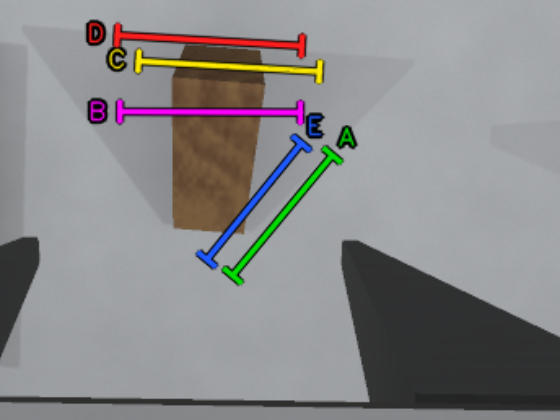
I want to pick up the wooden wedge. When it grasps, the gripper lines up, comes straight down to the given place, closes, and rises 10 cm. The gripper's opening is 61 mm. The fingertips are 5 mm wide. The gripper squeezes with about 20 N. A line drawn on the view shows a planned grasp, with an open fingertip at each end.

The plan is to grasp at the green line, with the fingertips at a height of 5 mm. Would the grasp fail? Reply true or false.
true
